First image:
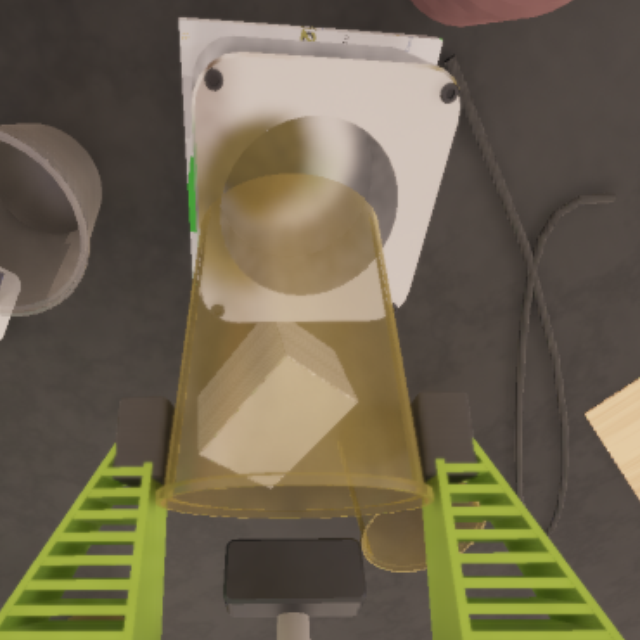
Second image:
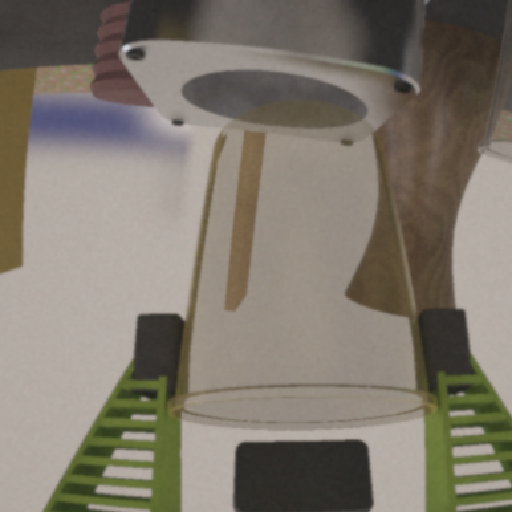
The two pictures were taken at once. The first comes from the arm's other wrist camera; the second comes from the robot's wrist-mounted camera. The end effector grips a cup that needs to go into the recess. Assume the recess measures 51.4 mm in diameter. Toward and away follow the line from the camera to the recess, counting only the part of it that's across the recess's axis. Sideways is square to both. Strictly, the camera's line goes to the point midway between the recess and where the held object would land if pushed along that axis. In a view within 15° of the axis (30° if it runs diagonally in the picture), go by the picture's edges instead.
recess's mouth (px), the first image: [310, 216]
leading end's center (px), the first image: [289, 241]
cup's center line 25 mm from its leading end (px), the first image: [290, 326]
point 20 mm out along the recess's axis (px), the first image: [324, 248]
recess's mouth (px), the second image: [274, 103]
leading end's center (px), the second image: [298, 159]
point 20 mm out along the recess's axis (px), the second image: [265, 173]
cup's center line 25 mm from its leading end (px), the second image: [299, 240]
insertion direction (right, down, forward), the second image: [0.12, -0.98, -0.14]
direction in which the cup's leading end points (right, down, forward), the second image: [-0.01, -0.94, 0.33]
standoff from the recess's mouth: 15 mm
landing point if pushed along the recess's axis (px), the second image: [304, 107]
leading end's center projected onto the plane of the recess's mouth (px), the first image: [281, 218]
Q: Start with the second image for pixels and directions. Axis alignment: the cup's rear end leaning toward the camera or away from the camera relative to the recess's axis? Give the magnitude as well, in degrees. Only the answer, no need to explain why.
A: 28.0° toward
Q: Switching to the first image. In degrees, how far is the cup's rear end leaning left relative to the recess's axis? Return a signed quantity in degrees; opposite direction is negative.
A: 16.0
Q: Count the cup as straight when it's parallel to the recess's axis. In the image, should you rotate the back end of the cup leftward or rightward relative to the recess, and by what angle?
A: Rightward, 16.0°
